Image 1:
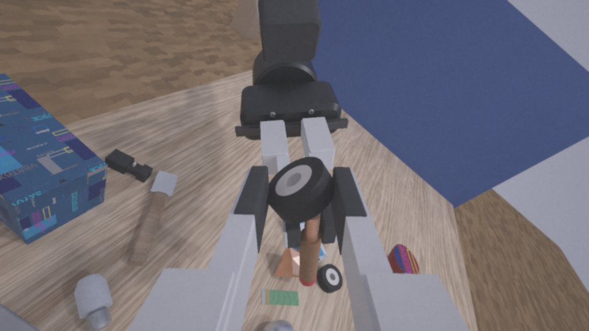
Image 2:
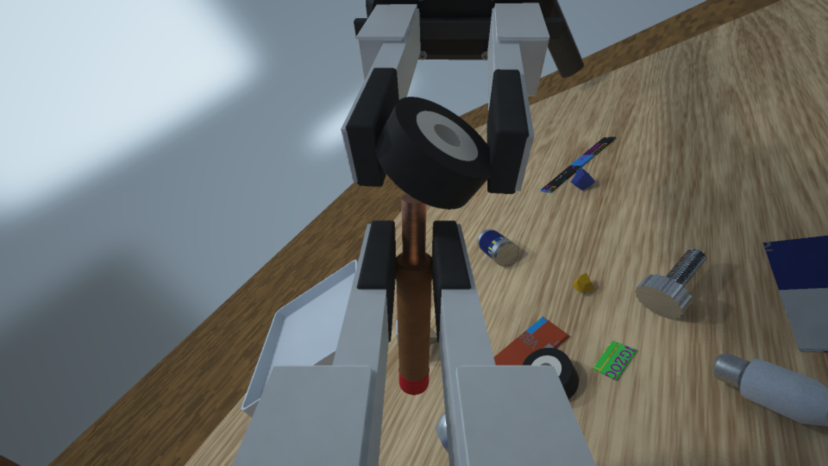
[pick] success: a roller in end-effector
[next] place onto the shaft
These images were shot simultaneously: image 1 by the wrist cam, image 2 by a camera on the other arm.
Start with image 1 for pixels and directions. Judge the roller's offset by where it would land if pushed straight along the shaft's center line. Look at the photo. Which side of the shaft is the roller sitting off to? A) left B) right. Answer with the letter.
A
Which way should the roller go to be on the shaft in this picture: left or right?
right
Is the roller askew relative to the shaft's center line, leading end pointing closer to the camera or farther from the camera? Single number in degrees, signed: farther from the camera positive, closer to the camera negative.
-9
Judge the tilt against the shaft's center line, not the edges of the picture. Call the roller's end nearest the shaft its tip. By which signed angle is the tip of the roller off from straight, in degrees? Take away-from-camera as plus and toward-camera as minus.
-9°
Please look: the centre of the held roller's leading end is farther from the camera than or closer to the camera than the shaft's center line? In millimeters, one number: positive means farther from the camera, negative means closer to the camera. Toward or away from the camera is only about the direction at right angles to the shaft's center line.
2.1
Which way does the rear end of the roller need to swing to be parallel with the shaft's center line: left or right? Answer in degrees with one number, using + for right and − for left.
32
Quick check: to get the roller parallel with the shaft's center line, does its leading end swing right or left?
Left
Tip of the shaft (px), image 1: (312, 213)
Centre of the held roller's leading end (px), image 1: (306, 197)
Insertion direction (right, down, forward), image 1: [0.01, 0.70, 0.72]
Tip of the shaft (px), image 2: (413, 197)
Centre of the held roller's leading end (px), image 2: (424, 169)
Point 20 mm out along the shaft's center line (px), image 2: (413, 138)
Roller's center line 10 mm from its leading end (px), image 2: (440, 145)
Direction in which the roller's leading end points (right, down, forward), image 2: [-0.48, 0.60, 0.63]
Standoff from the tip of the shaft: 10.9 mm
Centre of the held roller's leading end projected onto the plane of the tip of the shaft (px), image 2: (423, 201)
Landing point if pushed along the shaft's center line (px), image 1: (306, 209)
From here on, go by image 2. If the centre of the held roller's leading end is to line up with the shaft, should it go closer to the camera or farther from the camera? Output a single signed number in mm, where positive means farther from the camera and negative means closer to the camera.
2.8
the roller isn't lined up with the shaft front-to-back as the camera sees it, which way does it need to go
back, away from the camera
